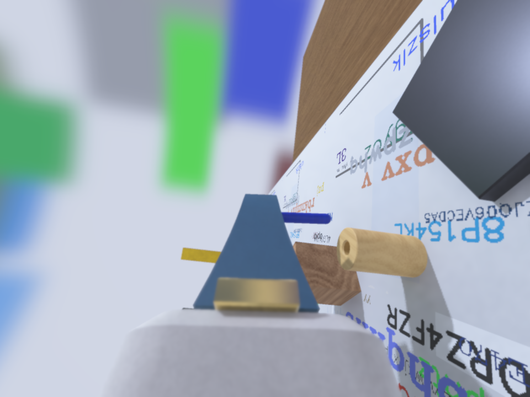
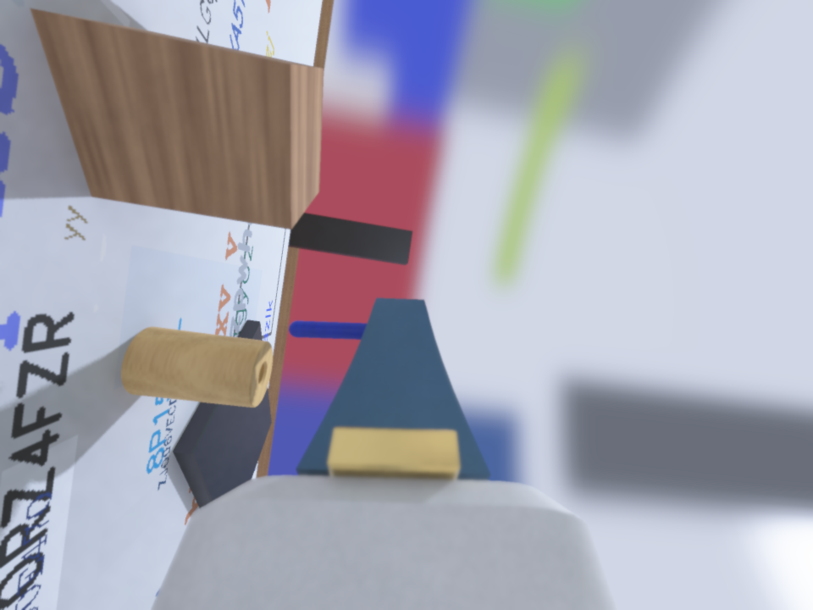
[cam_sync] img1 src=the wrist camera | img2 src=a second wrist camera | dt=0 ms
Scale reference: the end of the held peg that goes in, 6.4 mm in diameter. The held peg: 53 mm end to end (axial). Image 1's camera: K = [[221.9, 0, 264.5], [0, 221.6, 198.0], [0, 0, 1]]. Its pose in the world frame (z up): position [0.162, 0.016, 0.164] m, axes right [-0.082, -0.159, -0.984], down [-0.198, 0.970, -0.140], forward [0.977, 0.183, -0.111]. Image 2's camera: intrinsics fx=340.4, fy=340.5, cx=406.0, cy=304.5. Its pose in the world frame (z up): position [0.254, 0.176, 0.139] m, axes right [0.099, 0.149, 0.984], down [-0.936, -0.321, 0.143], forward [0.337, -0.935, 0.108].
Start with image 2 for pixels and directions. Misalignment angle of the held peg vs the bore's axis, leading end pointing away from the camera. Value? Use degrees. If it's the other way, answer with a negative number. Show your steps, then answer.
If it were straight, the held peg would be seen about 78° from end-on
It's seen about 72° from end-on
Its back end leans 78 - 72 = 6° closer to the camera, so its leading end points farther from the camera
=> 6
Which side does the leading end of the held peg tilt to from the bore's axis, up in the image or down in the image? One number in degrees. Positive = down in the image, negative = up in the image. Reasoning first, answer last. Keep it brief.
Leading end at [289, 328]
20 mm back along its center line: [341, 330]
If it were straight, that would be at [341, 335]
The difference has a component of 4.7 px up in the image
At about 2.61 px/mm, that's 4.7 / 2.61 = 1.8 mm
Its back end leans asin(1.8 / 20) = 5° that way, so its leading end points down in the image
=> 5
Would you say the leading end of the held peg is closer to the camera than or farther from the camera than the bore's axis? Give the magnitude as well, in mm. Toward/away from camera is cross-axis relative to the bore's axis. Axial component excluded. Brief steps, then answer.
Image 2: leading end at [289, 328], bore at [262, 373]
Image 1: leading end at [330, 219], bore at [345, 248]
Let g be the gap along the axis, d the offset away from image 2's camera, and s the offset downward in image 2
s ≈ -16.9 mm
In image 2 it looks 5.9 mm out along the axis: 0.97 g + 0.25 d + 0.02 s = 5.9
In image 1 it looks -15.8 mm across the axis (down is positive): -0.98 d + 0.19 s = -15.8
Solving: g = 3.1 mm, d = 12.8 mm
=> farther, 12.8 mm
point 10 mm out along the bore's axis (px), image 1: [327, 245]
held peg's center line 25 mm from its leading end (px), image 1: [288, 217]
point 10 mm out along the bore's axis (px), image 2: [293, 377]
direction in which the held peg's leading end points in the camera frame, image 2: [-1.00, -0.04, -0.02]
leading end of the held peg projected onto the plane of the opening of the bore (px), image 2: [281, 327]
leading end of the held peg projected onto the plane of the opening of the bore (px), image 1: [335, 219]
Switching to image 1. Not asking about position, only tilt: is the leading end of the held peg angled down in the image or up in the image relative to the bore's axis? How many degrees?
up, 5 degrees
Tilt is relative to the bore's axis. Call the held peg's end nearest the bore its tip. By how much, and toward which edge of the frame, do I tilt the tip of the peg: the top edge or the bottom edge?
5° toward the bottom edge
